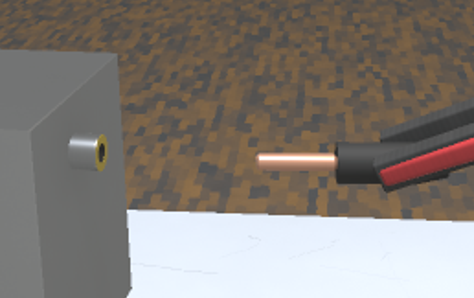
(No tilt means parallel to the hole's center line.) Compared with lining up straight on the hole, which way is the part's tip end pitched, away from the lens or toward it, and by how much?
Toward the lens, 12.1°

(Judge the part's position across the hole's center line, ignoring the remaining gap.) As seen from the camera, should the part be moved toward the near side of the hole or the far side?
near

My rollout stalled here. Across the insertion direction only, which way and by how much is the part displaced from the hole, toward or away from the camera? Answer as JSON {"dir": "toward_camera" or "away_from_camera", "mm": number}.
{"dir": "away_from_camera", "mm": 7}

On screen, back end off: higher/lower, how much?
Higher, 3.5°

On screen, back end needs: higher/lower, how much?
Lower, 3.5°

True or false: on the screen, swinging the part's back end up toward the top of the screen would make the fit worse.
True
